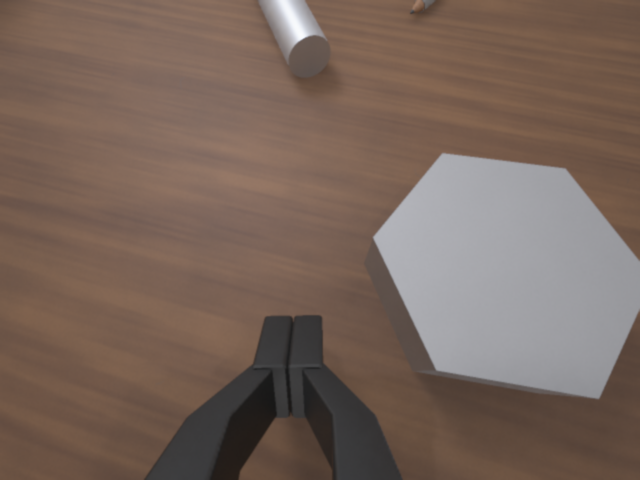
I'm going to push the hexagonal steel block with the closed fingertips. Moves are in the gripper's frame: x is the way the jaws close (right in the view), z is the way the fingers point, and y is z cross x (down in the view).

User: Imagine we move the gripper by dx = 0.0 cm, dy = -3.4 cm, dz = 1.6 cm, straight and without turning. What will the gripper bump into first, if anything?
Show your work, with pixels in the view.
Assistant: Path of the gripper's tip: [294, 339] to [292, 230]
Height above the table: 1.5 cm to 2.8 cm
Nothing is in the way.
Answer: Nothing

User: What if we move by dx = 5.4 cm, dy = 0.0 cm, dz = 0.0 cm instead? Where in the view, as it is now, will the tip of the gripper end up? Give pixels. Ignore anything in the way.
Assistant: [453, 335]

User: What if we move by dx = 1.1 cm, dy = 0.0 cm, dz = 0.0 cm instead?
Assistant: [327, 338]
